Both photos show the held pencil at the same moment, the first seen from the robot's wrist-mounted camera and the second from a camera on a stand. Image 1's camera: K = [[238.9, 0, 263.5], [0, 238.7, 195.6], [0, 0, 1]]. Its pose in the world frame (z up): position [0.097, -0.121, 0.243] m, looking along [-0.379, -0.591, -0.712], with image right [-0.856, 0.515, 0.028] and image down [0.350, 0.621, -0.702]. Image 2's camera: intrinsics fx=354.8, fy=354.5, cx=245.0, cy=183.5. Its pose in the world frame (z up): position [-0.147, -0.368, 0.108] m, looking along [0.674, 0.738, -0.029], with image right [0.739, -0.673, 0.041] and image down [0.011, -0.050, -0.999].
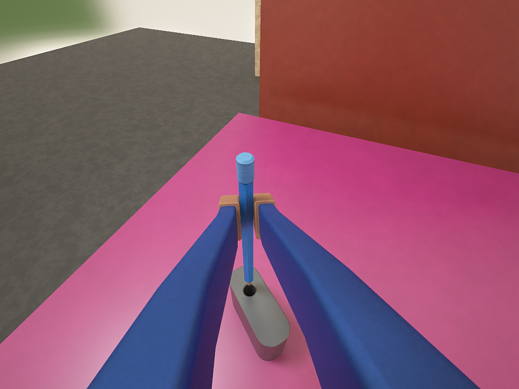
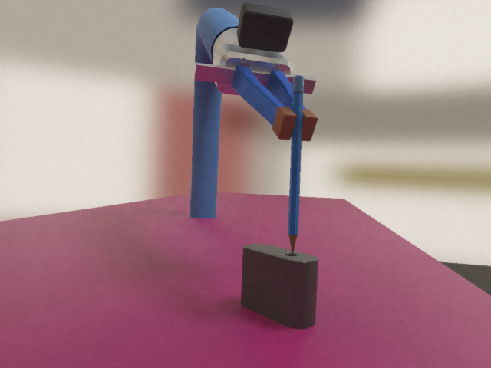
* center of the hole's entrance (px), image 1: [249, 289]
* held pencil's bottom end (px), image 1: [249, 285]
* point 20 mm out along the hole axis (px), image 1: [249, 278]
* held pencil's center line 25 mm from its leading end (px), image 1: [248, 272]
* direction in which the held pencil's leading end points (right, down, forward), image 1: [-0.03, 0.69, 0.73]
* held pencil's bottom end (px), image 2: [292, 253]
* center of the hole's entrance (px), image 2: [290, 254]
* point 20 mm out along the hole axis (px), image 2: [291, 228]
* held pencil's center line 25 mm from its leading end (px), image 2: [293, 220]
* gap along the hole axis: 1.3 mm
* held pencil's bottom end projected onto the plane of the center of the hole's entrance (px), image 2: [292, 255]
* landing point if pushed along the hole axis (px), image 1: [249, 286]

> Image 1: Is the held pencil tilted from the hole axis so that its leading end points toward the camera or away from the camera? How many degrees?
1 degree away

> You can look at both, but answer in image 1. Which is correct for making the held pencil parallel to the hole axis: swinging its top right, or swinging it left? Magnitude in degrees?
0 degrees

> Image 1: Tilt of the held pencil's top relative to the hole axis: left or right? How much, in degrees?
0 degrees

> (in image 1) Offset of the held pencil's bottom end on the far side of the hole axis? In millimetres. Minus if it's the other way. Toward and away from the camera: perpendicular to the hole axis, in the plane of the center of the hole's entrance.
2.8

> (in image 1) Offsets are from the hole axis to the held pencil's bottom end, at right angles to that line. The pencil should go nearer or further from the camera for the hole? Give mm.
Nearer, 2.8 mm.
